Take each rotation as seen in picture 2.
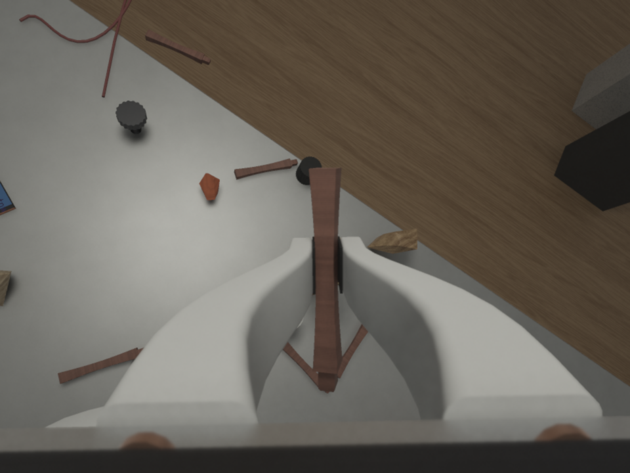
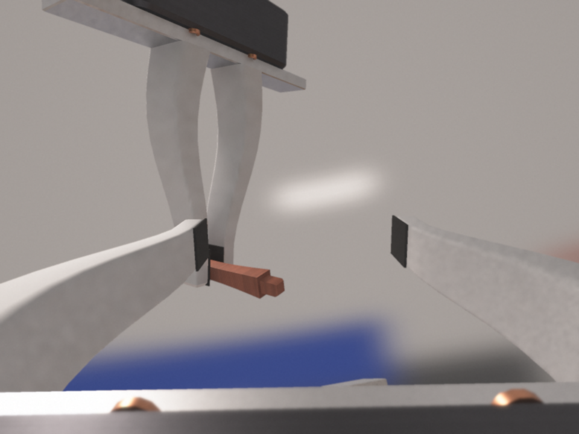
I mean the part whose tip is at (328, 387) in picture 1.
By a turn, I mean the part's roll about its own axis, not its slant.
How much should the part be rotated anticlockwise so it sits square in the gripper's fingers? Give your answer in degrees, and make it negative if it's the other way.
-13.5

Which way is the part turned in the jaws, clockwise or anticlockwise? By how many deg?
13.5 degrees anticlockwise

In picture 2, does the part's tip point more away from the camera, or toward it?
Toward
